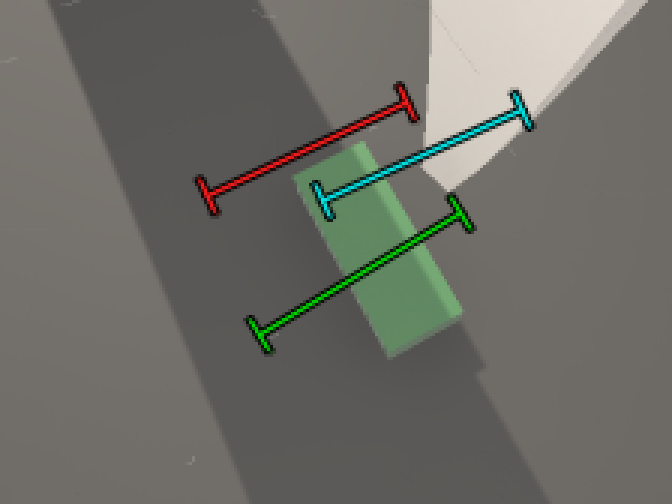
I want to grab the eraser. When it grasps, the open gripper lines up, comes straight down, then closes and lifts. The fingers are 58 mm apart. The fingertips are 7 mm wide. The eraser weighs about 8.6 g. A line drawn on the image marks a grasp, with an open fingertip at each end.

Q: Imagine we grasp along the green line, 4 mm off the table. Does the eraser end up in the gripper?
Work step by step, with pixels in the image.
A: Open fingertips: (259, 335) and (460, 213)
Way in: clear.
The fingers overlap it by 7 mm from their tips.
Width at the pads: 20 mm
Once gripped, the pads press on it head-on.
Weight: about 8.6 g
Center of mass: (375, 248), 3 mm horizontally from the middle of where it's gripped
The pads can hold that.
Answer: Yes
